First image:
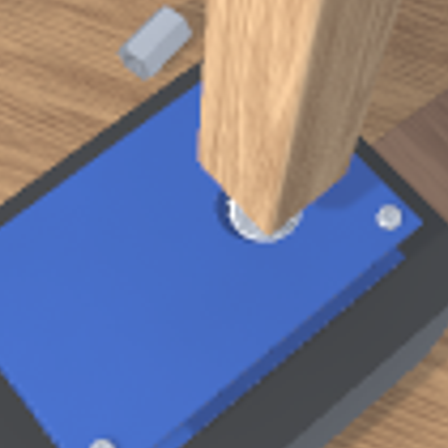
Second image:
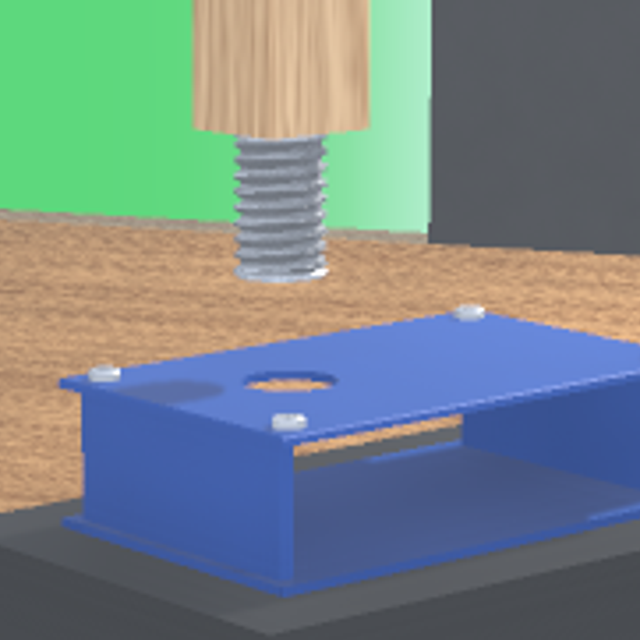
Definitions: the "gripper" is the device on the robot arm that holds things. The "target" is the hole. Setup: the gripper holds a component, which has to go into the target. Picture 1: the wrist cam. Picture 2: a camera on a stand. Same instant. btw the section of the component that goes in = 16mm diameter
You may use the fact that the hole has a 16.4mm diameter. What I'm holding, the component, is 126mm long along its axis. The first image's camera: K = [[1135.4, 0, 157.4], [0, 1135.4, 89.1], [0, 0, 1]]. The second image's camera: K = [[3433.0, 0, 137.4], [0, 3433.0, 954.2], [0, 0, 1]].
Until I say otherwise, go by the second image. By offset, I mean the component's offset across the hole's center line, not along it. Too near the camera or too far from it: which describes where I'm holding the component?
Too far from it.

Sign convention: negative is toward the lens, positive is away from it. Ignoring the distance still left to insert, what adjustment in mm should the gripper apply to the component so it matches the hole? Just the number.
-6.6

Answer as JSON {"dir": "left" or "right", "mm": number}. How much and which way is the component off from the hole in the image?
{"dir": "left", "mm": 1.4}
